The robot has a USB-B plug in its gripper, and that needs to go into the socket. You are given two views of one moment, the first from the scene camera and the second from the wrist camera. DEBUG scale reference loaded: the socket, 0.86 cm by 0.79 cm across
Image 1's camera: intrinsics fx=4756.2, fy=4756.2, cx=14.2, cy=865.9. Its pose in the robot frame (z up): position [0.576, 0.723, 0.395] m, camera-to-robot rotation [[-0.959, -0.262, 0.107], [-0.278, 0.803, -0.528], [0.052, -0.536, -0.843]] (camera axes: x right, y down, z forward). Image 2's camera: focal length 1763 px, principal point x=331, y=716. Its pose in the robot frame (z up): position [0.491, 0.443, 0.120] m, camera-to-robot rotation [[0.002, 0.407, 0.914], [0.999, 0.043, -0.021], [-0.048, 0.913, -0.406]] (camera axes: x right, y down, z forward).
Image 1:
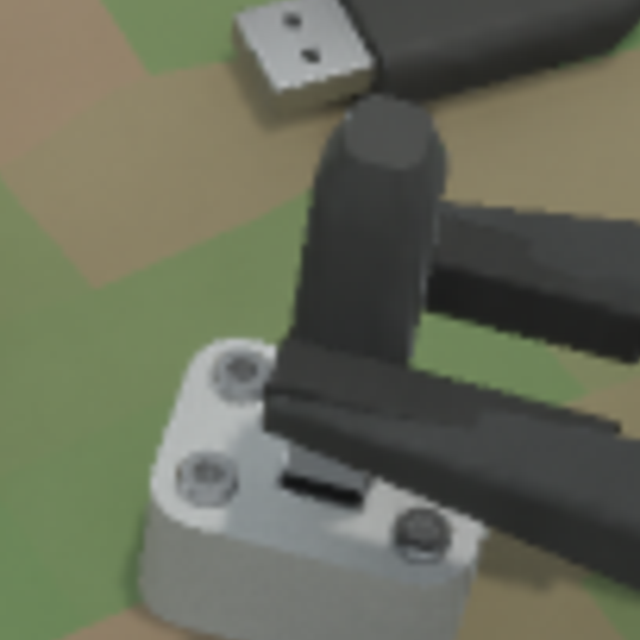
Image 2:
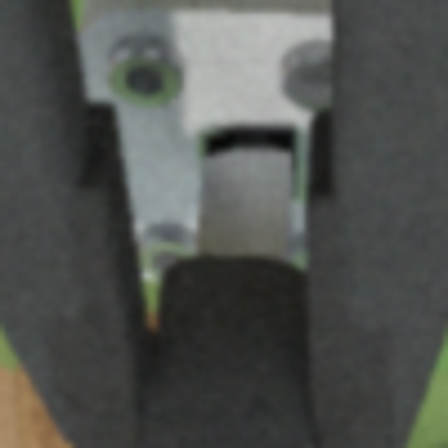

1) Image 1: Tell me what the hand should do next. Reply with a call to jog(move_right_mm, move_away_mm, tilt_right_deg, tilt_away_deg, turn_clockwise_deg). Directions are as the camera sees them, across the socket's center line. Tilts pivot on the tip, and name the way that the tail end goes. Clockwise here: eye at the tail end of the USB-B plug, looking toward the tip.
jog(-0.1, 0.0, 0, 0, 0)
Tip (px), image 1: x=331, y=455
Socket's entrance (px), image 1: x=328, y=467
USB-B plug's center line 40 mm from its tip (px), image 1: x=378, y=192
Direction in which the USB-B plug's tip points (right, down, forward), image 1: [-0.05, 0.54, 0.84]
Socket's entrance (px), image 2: x=251, y=162
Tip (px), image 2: x=249, y=181
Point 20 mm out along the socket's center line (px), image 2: x=234, y=359
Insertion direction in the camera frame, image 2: [0.05, -0.91, 0.41]
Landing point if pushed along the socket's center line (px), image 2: x=251, y=161
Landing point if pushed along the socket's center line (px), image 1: x=329, y=467
